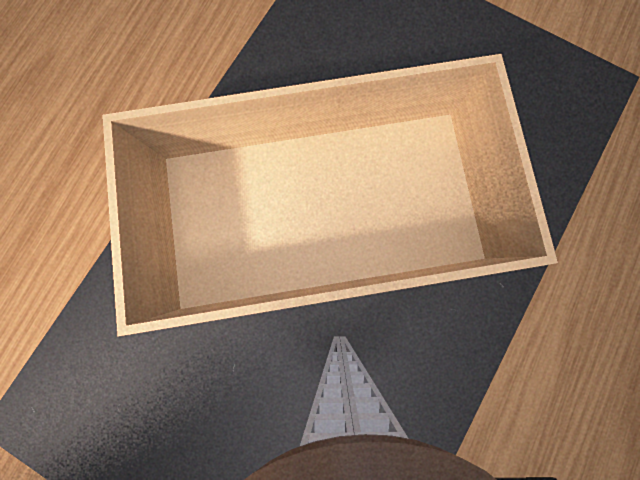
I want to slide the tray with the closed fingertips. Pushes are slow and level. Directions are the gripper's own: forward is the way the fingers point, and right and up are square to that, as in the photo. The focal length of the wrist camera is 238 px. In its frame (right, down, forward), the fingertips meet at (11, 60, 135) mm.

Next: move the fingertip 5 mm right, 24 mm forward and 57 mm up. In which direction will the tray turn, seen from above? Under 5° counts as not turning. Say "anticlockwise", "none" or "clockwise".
anticlockwise

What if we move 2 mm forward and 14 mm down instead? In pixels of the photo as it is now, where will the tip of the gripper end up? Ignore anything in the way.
(338, 361)

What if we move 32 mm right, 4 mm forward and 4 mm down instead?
(394, 345)
